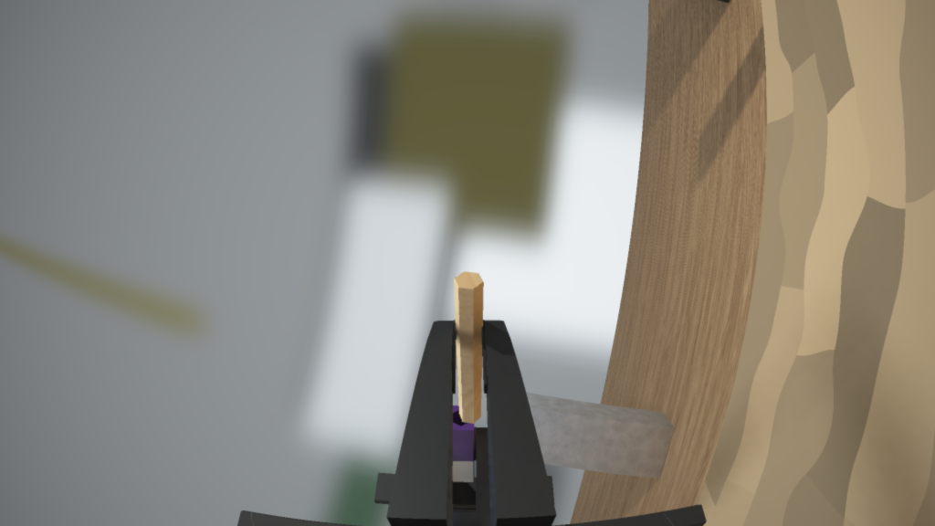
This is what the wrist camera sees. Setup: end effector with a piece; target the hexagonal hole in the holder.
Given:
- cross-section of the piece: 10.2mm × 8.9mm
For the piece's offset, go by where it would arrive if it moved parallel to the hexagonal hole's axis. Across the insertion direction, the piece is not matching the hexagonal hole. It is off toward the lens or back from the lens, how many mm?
Toward the lens, 10.9 mm.
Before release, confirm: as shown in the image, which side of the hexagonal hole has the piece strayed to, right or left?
Right
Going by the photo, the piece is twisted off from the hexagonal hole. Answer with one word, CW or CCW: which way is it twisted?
CCW
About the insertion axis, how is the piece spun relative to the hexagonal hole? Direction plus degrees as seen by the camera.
CCW 19.5°
